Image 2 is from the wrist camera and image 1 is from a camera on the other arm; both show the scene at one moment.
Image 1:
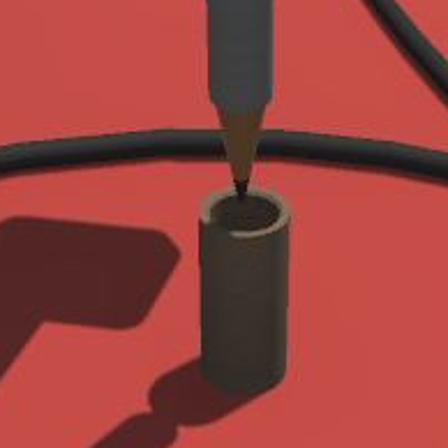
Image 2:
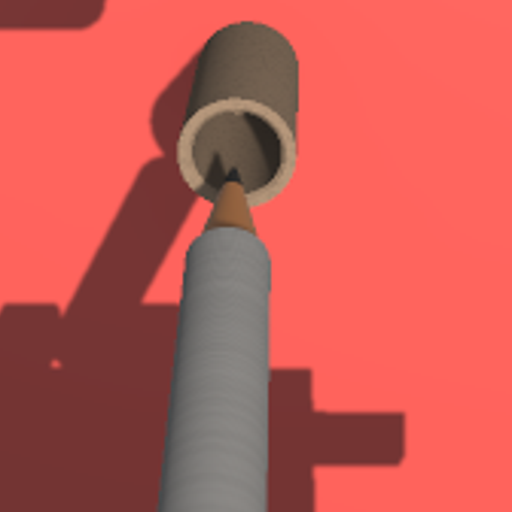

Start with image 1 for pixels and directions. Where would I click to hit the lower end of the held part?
(241, 200)
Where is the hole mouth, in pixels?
(244, 210)
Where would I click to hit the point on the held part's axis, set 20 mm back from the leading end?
(240, 108)
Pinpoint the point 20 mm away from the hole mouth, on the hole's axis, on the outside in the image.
(244, 112)
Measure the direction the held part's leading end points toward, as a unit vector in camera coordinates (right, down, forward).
[-0.03, 0.80, 0.59]
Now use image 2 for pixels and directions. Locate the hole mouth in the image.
(236, 154)
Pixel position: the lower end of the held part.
(233, 170)
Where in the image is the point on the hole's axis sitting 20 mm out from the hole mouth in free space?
(229, 214)
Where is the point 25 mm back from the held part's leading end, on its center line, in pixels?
(227, 272)
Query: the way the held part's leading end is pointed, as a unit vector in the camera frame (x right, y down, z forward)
[0.00, -0.56, 0.83]
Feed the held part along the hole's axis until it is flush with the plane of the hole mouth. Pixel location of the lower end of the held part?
(234, 162)
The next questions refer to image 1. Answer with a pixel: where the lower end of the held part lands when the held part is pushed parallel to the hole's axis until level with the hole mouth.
(241, 213)
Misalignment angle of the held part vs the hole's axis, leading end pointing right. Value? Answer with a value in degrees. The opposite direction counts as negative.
0
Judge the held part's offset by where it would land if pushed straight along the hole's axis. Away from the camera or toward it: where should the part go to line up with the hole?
Away from it
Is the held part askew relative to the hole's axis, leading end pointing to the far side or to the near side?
Far side
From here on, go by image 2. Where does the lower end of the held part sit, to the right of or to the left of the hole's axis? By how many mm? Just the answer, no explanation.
0.2 mm left
